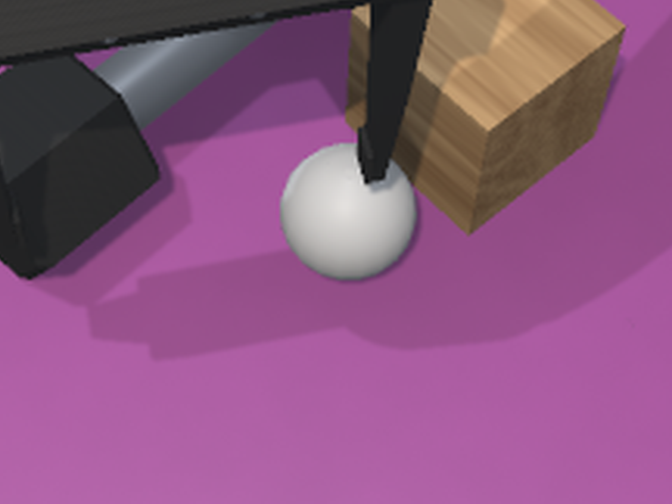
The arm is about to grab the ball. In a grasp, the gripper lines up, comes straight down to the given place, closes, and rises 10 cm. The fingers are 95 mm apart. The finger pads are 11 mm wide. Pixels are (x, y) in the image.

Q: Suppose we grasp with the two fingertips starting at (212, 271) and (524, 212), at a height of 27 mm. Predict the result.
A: It slips out of the fingers as they lift.
